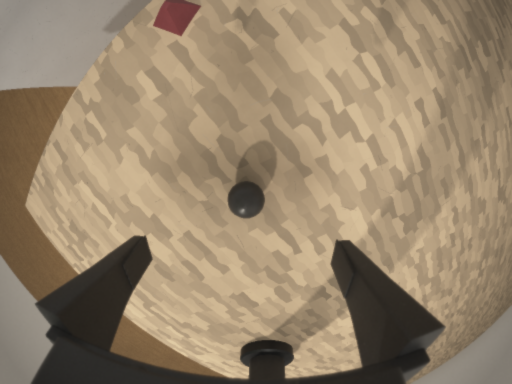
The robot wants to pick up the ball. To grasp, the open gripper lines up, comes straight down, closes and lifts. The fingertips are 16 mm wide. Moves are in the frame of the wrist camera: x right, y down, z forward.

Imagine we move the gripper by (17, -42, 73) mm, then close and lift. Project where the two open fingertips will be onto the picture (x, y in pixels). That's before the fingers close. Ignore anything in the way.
(207, 177) and (322, 178)

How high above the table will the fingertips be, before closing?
12 mm

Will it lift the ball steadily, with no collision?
No
